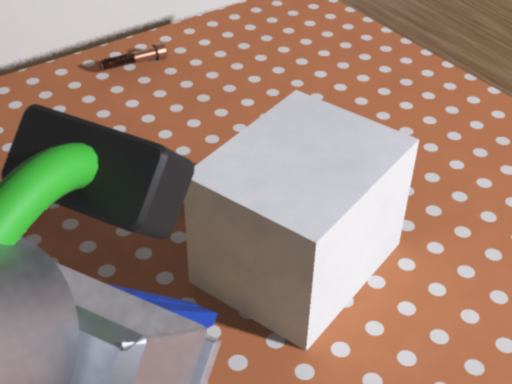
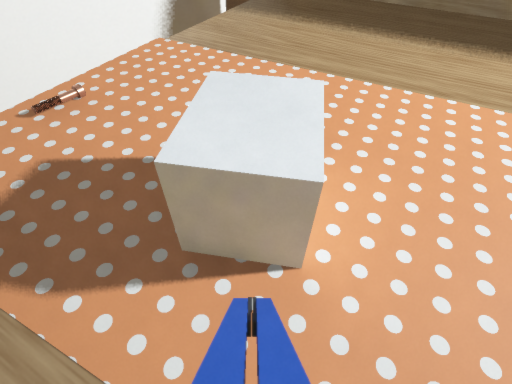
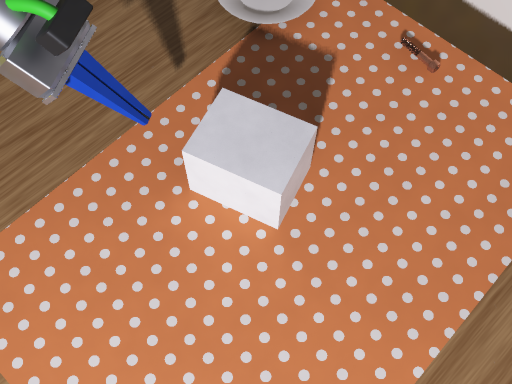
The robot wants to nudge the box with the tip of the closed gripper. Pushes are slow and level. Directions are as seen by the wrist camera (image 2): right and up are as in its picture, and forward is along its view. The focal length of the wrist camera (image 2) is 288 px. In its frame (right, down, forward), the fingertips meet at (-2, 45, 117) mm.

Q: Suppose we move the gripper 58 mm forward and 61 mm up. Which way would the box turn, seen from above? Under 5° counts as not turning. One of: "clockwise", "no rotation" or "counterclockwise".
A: no rotation

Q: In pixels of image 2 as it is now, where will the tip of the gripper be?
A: (253, 165)

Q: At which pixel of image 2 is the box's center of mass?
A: (253, 164)

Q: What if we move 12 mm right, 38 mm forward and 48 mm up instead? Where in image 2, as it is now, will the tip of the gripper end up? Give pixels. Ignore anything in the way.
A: (274, 186)

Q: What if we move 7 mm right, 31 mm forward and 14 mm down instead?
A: (265, 307)
